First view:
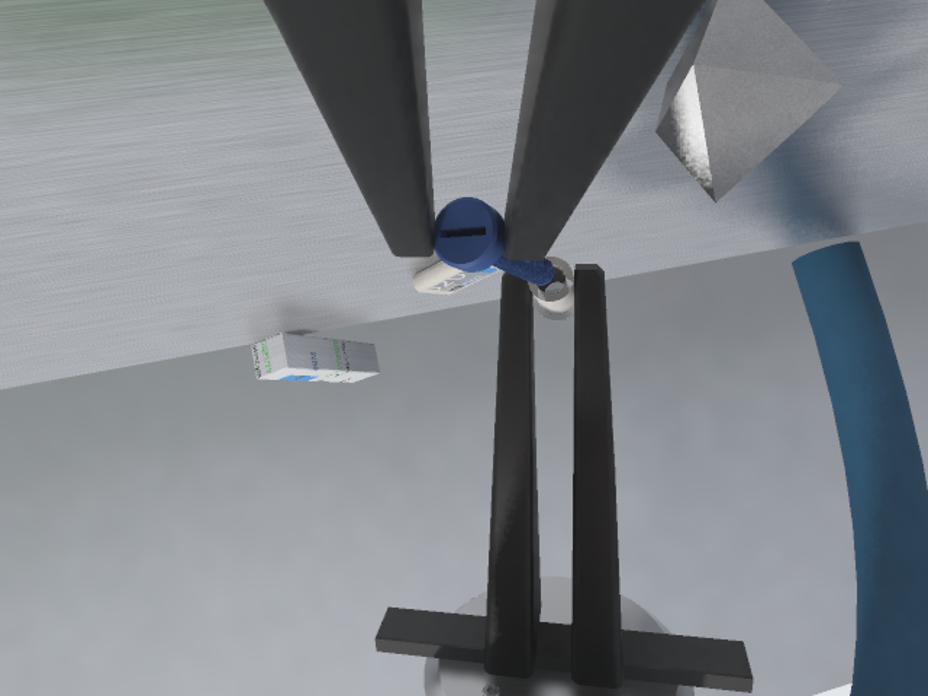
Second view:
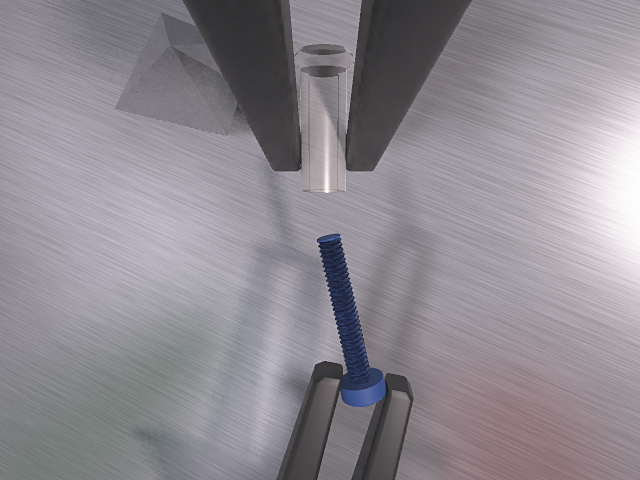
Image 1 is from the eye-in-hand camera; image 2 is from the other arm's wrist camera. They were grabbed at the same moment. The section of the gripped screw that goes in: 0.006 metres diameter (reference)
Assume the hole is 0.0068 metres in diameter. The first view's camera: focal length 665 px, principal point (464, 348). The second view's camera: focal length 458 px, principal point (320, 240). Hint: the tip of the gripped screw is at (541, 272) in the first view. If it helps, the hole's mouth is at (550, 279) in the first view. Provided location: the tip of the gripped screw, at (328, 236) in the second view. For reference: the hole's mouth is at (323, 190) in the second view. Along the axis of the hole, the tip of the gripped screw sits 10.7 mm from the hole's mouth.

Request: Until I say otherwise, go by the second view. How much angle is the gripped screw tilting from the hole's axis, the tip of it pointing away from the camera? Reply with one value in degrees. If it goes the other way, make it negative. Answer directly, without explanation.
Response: 1
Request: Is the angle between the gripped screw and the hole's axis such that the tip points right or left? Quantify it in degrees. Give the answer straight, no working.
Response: 13° left
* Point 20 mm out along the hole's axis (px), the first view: (543, 262)
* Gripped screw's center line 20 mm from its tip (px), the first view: (509, 255)
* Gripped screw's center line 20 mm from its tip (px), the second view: (346, 315)
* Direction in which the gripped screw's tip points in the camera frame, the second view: [-0.22, -0.96, -0.16]
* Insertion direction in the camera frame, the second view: [0.00, -0.98, -0.18]
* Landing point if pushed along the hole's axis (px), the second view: (328, 190)
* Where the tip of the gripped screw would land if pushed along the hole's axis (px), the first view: (545, 280)
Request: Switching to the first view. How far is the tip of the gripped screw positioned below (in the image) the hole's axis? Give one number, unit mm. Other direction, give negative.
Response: 0.2
